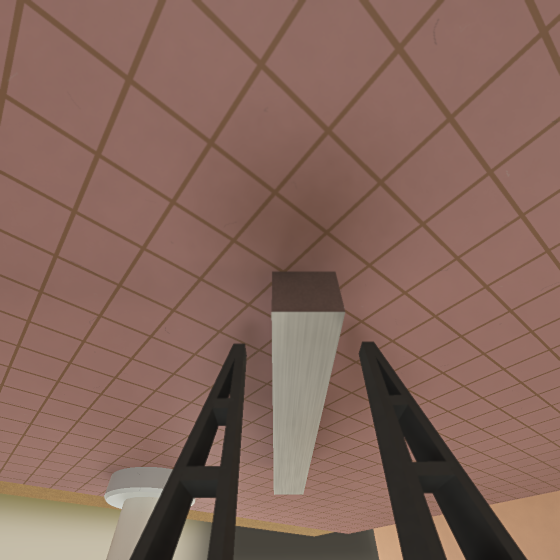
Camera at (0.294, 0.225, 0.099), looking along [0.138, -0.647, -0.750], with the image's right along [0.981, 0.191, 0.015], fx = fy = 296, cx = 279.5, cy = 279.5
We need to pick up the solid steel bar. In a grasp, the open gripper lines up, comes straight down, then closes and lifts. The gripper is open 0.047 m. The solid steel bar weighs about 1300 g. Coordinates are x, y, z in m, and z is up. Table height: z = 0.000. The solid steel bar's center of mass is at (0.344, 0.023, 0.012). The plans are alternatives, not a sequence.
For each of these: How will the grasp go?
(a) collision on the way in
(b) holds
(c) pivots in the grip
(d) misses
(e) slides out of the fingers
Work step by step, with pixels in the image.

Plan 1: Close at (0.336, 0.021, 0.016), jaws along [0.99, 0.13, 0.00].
Open fingertips: (247, 429) and (316, 430)
Their height above the table: 0.016 m
Way in: clear.
The fingers overlap it by 0.008 m from their tips.
Width at the pads: 0.027 m
Once gripped, the pads press on it head-on.
Weight: about 1300 g
Center of mass: (293, 423), 0.001 m horizontally from the middle of where it's gripped
The pads can hold that.
Answer: b

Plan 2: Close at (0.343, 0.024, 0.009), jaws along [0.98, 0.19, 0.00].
Open fingertips: (258, 418) and (326, 417)
Their height above the table: 0.009 m
Way in: clear.
The fingers overlap it by 0.015 m from their tips.
Width at the pads: 0.027 m
Once gripped, the pads press on it head-on.
Weight: about 1300 g
Center of mass: (293, 423), 0.001 m horizontally from the middle of where it's gripped
The pads can hold that.
Answer: b
